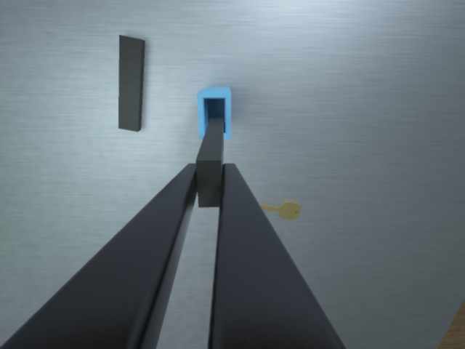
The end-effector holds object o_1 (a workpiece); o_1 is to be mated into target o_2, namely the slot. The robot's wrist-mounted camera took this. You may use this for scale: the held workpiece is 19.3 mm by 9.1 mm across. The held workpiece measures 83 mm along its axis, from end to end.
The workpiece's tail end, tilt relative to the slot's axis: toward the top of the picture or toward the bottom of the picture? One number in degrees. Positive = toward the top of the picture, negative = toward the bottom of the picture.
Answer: 0

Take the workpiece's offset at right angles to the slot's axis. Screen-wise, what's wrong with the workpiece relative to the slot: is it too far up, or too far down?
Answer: It's too far down on the screen.

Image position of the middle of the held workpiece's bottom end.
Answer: (217, 132)

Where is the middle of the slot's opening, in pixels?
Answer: (214, 116)

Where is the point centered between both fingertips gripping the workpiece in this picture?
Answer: (211, 170)

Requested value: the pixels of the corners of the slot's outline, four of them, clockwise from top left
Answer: (203, 98), (224, 98), (225, 133), (204, 133)

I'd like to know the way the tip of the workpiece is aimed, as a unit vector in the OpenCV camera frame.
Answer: [-0.02, -0.39, 0.92]

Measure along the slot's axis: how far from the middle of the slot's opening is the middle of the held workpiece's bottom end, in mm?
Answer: Unclear when looking along the axis: probably 14 to 33 mm. A side view would settle it.

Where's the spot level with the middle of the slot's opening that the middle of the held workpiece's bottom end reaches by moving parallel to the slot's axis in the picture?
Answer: (217, 126)

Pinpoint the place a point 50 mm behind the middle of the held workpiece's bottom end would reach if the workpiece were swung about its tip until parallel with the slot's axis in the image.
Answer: (213, 155)
